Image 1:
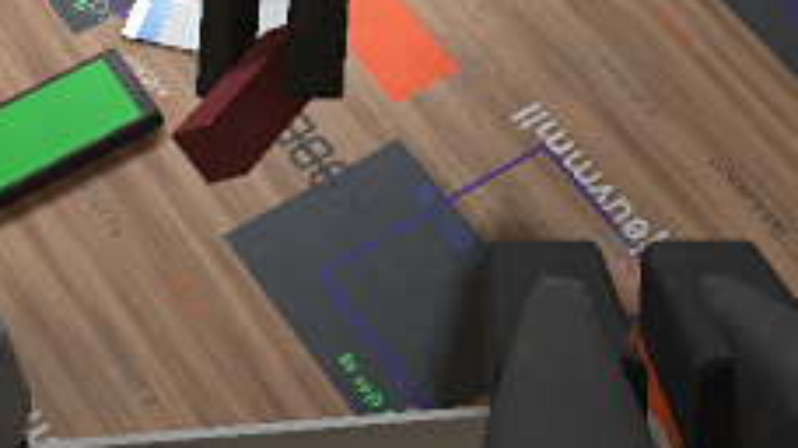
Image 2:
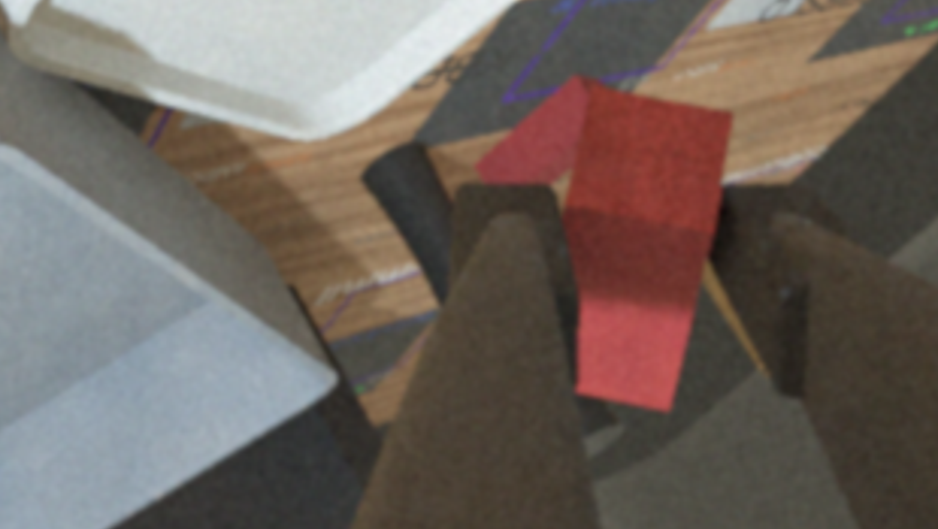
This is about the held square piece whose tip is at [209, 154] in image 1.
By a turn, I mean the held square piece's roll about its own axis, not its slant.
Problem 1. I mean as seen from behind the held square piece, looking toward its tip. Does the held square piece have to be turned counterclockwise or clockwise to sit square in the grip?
counterclockwise
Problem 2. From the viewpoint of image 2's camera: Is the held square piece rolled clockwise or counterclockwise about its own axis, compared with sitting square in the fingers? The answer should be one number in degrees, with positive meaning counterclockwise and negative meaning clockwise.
-13
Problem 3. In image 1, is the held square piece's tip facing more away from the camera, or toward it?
toward
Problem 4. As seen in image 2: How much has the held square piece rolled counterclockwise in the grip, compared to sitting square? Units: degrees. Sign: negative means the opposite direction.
-13
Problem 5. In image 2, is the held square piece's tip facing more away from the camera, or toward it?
away
